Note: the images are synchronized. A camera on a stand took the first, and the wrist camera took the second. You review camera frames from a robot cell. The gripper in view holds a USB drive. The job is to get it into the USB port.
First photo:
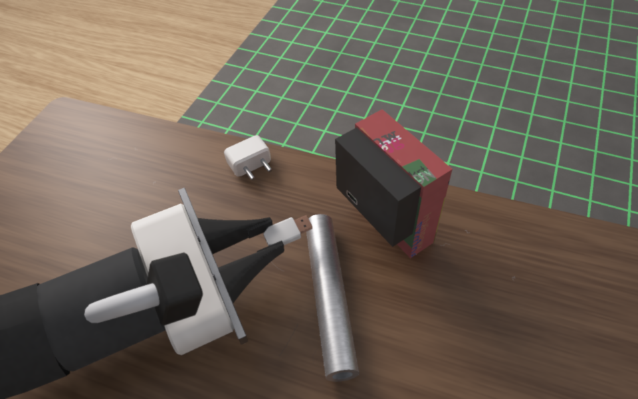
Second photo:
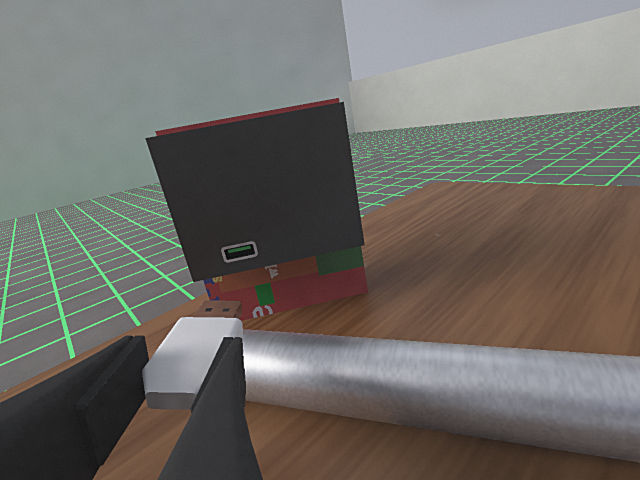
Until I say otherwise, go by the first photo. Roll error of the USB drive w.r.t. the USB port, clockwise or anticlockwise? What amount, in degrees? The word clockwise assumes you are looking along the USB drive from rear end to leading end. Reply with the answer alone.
10 deg clockwise
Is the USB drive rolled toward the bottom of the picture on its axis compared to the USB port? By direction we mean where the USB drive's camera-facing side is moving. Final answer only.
yes
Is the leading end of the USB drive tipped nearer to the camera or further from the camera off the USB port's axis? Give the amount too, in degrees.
4 deg nearer
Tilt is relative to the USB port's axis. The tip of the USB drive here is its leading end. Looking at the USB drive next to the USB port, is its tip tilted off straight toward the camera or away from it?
Its tip is tilted off toward the camera.
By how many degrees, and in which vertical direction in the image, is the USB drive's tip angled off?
8° down
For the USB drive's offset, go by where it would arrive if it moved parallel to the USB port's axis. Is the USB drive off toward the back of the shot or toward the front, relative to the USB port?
Toward the back
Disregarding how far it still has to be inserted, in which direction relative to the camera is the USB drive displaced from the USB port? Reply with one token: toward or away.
away
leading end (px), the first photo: [309, 221]
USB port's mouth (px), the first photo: [351, 197]
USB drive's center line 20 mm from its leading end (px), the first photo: [287, 231]
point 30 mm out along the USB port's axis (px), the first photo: [322, 214]
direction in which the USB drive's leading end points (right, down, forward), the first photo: [0.90, -0.37, 0.24]
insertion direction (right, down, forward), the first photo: [0.82, -0.48, 0.32]
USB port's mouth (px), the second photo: [239, 251]
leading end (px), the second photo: [223, 306]
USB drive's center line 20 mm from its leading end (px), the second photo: [202, 345]
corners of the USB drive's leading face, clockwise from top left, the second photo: [203, 300], [241, 300], [242, 312], [205, 312]
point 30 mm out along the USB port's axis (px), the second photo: [231, 282]
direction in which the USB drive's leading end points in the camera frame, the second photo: [0.01, -0.33, 0.94]
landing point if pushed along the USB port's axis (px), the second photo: [236, 257]
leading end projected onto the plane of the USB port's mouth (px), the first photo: [350, 197]
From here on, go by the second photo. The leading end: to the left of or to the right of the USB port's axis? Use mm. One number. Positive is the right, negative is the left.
-0.7
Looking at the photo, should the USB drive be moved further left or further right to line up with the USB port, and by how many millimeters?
Further right, 0.7 mm
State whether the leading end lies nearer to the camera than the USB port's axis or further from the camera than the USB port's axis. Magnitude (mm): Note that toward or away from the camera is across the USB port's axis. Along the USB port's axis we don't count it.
3.0 mm further
